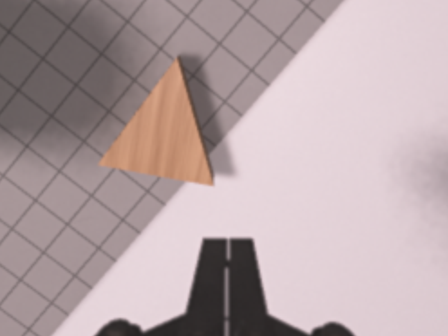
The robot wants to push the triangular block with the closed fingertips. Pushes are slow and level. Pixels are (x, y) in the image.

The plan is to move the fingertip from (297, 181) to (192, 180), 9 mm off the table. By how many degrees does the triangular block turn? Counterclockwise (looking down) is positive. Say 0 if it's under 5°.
-23
